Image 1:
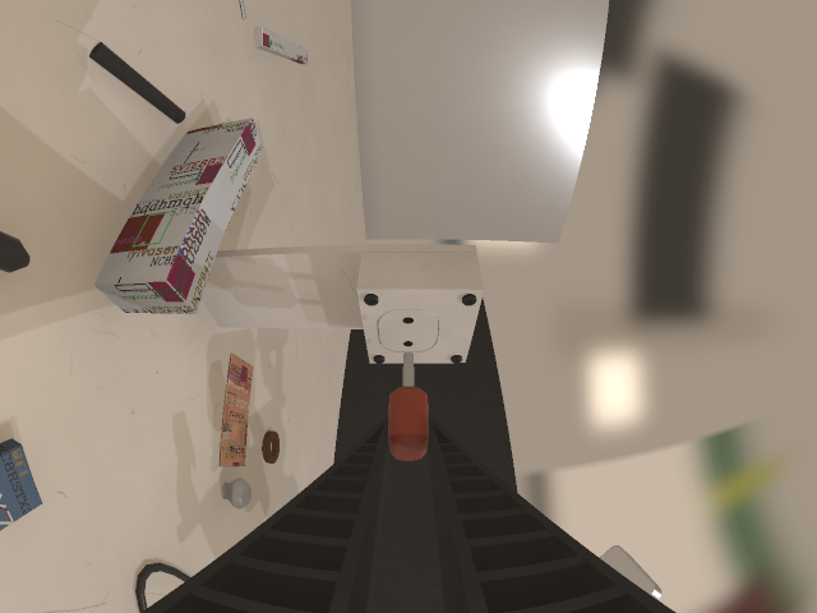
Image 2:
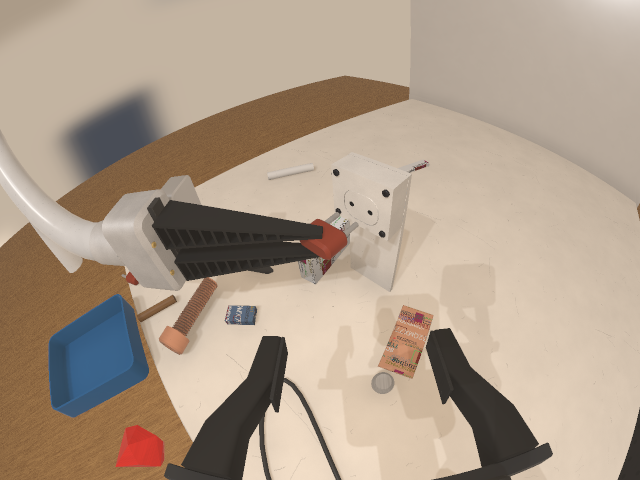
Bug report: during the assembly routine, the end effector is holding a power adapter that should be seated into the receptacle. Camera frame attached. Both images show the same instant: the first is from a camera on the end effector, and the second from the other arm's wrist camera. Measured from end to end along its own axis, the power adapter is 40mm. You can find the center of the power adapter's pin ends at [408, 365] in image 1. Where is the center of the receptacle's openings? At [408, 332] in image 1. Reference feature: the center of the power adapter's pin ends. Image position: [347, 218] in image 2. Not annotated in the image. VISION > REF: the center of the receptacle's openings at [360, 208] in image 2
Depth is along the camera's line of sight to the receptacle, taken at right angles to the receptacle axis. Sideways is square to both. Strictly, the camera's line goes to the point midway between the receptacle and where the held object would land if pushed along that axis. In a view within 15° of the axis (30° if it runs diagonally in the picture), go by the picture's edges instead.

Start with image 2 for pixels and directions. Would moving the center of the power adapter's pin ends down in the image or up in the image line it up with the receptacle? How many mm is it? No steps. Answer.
0.0 mm
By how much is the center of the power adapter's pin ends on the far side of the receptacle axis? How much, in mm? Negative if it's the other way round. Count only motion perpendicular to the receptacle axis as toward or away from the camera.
-0.1
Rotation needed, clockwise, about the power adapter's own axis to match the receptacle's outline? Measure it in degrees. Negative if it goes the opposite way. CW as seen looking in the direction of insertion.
0
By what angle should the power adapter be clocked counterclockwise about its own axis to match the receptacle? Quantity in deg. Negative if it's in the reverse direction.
0
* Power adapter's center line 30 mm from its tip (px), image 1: [408, 429]
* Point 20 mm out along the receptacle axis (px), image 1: [408, 370]
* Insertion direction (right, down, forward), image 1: [0.00, -0.77, 0.64]
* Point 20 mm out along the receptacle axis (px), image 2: [345, 220]
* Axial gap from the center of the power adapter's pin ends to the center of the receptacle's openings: 17.3 mm
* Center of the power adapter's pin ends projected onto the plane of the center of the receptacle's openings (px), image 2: [360, 208]
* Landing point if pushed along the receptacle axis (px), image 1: [408, 332]
